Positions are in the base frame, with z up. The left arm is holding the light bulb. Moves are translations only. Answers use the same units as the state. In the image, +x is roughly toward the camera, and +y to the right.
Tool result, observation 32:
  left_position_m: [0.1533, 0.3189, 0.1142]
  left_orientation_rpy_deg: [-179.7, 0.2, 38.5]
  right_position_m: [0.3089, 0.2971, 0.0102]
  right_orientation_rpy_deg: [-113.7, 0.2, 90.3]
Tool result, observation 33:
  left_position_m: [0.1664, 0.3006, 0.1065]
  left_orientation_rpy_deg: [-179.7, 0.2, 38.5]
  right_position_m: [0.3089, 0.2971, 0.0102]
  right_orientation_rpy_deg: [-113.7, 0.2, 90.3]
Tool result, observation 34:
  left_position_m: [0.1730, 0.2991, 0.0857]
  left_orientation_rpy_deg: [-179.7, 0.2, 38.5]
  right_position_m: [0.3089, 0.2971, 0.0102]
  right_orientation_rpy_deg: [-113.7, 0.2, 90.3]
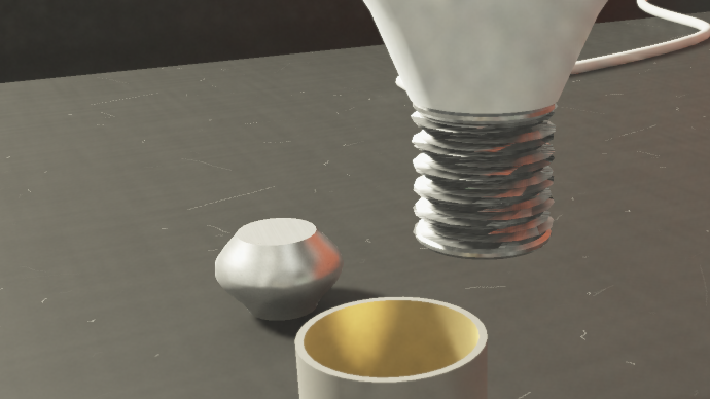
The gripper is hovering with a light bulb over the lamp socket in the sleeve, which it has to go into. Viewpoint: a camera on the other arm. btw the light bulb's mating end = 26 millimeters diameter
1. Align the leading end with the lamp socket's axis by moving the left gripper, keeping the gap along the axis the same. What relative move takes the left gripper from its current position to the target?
[0.0376, -0.0139, 0.0000]
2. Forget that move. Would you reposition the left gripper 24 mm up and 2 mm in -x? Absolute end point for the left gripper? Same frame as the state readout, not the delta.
[0.1710, 0.2991, 0.1097]
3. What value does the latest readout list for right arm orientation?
[-113.7, 0.2, 90.3]
